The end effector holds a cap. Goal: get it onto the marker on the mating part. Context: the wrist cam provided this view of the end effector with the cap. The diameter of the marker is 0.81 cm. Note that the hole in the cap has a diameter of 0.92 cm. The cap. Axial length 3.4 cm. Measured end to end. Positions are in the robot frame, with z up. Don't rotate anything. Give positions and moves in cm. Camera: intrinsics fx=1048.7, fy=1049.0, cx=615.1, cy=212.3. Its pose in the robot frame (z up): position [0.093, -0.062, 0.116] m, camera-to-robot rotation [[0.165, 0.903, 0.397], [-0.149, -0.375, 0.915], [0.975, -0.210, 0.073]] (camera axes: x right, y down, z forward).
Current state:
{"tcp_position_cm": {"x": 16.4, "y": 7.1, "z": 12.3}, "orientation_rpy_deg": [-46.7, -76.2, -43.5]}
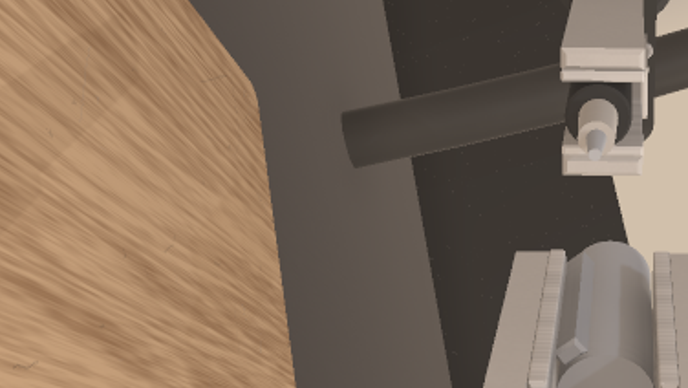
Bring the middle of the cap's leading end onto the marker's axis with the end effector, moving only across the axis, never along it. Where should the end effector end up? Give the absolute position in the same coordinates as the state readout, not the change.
{"x": 15.9, "y": 7.1, "z": 12.0}
